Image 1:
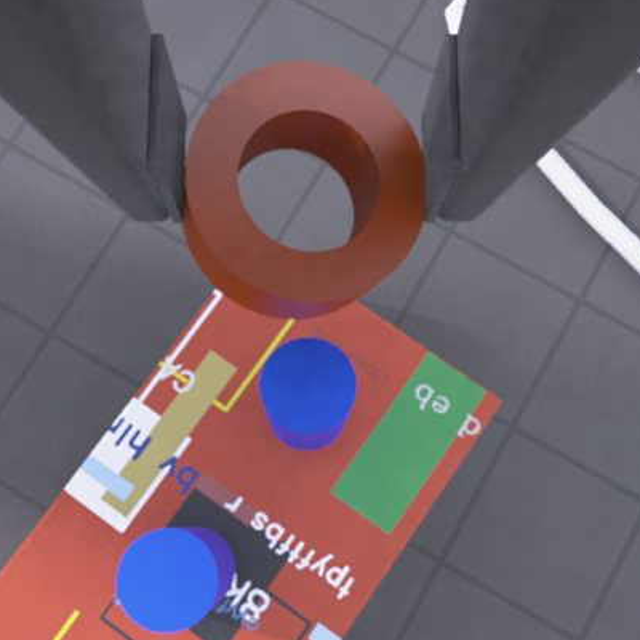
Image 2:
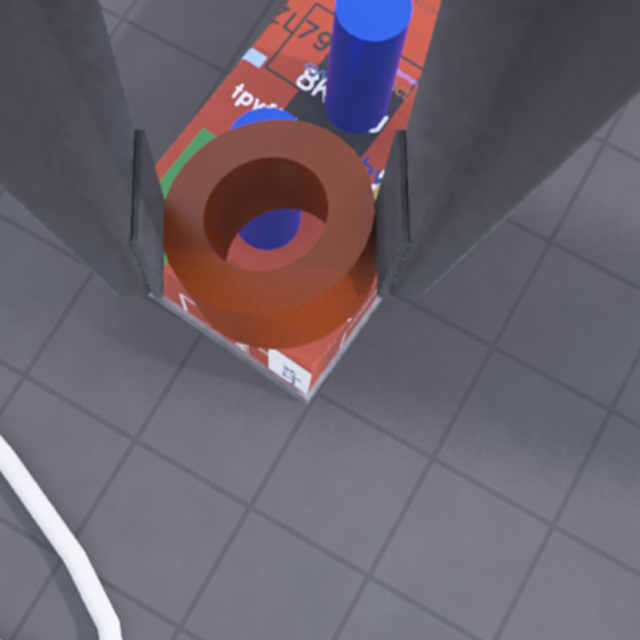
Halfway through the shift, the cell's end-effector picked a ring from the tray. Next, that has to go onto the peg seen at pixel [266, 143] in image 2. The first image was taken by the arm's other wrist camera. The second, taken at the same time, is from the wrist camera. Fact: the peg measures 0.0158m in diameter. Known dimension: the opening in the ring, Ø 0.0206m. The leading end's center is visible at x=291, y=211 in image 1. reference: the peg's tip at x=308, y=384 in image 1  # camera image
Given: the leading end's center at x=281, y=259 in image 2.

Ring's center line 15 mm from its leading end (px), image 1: x=309, y=181
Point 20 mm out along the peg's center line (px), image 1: x=308, y=361
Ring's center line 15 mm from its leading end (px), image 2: x=265, y=215
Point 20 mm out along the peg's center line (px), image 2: x=266, y=77
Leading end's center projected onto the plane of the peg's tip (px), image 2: x=281, y=273
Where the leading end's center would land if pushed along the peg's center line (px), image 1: x=291, y=225
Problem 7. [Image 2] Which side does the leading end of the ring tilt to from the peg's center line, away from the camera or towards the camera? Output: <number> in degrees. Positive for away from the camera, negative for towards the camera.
-5
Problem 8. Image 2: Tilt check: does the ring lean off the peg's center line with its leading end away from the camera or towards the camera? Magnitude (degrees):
Towards, 5°
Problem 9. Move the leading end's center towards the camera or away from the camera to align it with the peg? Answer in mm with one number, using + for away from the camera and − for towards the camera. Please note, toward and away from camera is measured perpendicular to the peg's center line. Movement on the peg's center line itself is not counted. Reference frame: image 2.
27.0
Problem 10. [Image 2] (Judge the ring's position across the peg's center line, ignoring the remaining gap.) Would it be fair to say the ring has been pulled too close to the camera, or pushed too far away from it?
pulled
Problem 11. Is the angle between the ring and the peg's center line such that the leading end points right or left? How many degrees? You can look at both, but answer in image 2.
Right, 11°
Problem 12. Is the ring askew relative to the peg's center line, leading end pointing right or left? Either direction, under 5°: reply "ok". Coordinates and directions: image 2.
Right
